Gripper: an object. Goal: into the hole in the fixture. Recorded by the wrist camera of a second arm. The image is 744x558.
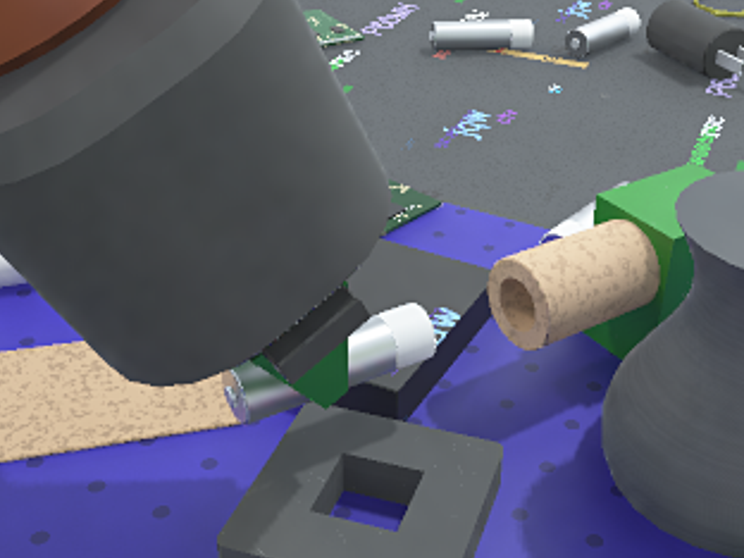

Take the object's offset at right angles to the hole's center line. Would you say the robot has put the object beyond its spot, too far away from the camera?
No

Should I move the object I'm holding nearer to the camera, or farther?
I should move it farther.

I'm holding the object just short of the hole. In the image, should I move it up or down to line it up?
down

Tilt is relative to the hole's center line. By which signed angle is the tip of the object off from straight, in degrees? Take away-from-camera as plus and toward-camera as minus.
-2.5°

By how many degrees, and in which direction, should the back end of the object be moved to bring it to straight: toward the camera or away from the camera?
2.5°, toward the camera
